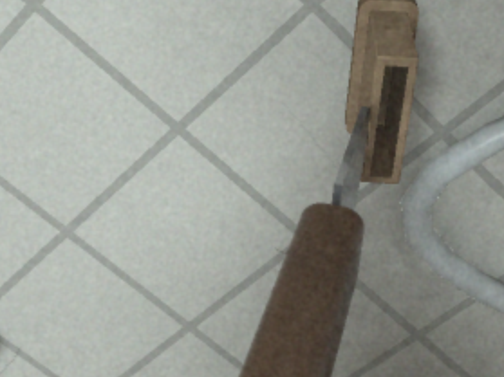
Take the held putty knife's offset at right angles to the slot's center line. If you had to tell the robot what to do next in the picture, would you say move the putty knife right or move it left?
I'd say move it right.
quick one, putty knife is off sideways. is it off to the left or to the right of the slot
to the left
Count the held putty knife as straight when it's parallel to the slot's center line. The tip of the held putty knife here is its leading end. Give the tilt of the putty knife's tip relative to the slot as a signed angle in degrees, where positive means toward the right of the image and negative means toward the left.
+11°
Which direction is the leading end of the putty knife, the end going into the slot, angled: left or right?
right
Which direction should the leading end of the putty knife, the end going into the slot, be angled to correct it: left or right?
left
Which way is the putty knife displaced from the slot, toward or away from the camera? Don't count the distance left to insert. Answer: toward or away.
away
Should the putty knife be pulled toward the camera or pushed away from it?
pulled
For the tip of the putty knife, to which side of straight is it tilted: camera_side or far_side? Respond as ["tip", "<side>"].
["tip", "far_side"]
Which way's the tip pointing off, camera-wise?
Away from the camera.
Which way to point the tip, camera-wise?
Toward the camera.
